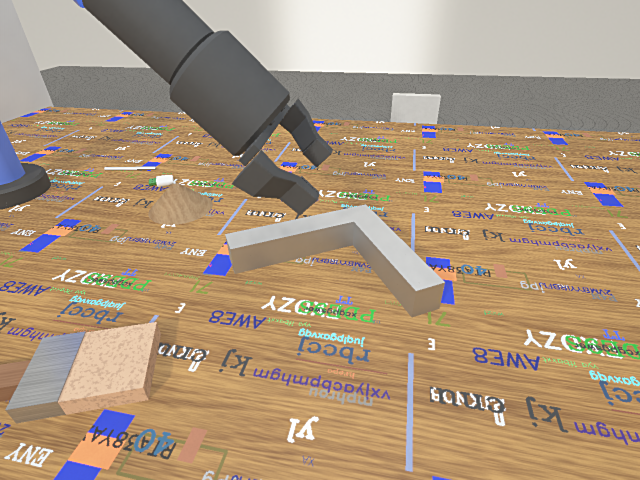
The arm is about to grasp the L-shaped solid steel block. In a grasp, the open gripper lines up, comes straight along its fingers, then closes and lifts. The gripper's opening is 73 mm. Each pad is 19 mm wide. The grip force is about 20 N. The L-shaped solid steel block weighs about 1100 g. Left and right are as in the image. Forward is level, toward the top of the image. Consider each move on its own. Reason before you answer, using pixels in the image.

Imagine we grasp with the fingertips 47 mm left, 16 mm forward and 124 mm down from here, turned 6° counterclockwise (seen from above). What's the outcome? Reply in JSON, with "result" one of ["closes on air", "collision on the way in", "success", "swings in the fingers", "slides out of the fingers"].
Open fingertips: (268, 310) and (278, 262)
Their height above the table: -52 mm
Way in: a finger hits the table at (184, 273).
Answer: {"result": "collision on the way in"}

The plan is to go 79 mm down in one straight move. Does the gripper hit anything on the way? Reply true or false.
Path of the gripper's tip: (318, 178) to (319, 257)
Height above the table: 72 mm to -7 mm
After 65 mm, a finger hits the table at (303, 285).
Answer: true
